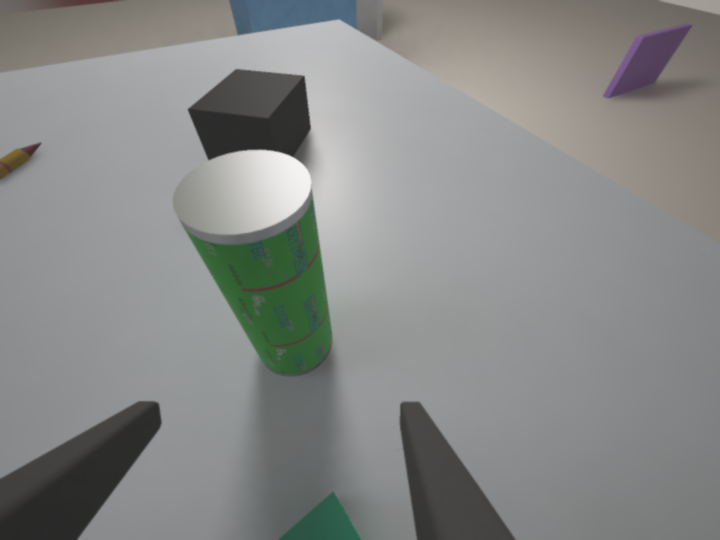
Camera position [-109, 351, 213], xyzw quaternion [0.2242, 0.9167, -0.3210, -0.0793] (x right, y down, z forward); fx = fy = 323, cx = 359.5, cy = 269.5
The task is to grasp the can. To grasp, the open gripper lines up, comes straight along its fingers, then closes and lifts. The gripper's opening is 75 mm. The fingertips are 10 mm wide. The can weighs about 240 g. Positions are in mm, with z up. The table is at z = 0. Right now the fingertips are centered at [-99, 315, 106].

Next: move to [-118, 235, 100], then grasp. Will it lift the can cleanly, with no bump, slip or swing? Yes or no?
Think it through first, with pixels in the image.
Open fingertips: [187, 243] and [343, 243]
Their height above the table: 100 mm
Way in: clear.
The fingers overlap it by 40 mm from their tips.
Width at the pads: 52 mm
Once gripped, the pads press on it head-on.
Weight: about 240 g
Center of mass: [277, 286]
The pads can hold that.
Answer: Yes
